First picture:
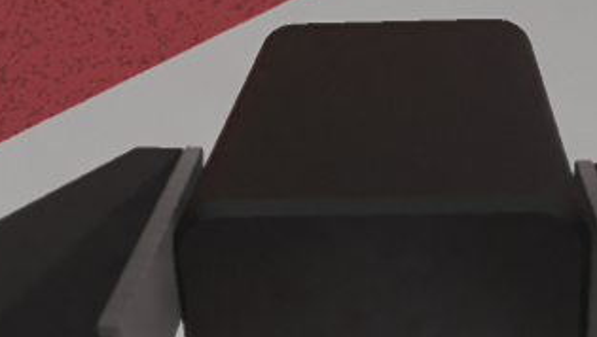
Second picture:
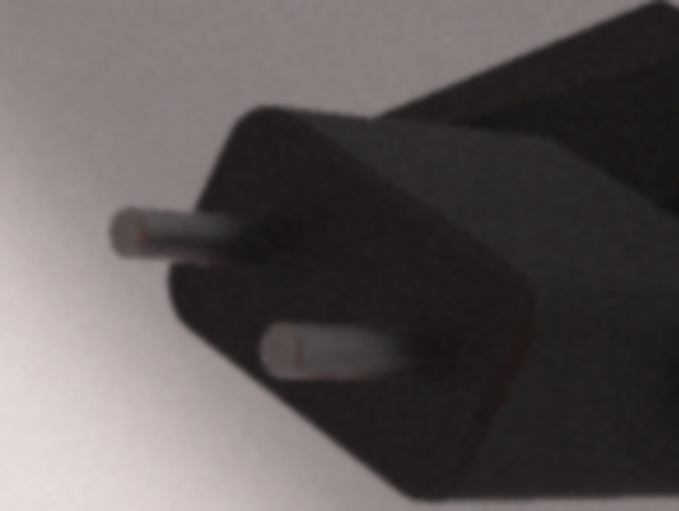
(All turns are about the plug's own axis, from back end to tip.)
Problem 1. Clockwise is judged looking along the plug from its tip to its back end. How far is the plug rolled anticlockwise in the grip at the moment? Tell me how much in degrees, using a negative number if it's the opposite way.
-4
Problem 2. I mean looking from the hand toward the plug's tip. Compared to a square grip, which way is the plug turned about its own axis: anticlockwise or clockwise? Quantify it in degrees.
Anticlockwise, 4°
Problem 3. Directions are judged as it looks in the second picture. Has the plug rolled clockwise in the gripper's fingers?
Yes
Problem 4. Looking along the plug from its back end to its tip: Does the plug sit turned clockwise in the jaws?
No
